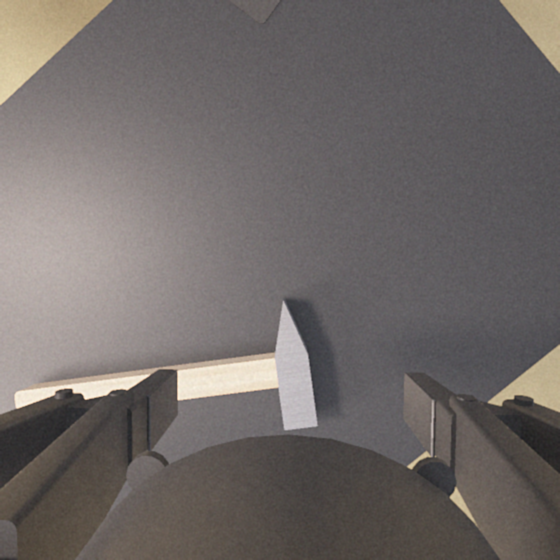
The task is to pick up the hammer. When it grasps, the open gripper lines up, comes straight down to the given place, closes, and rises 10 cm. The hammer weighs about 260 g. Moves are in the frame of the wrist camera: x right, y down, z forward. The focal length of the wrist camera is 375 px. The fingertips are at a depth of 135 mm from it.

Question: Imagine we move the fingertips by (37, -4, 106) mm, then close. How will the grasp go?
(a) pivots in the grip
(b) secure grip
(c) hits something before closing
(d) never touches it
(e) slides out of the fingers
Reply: c
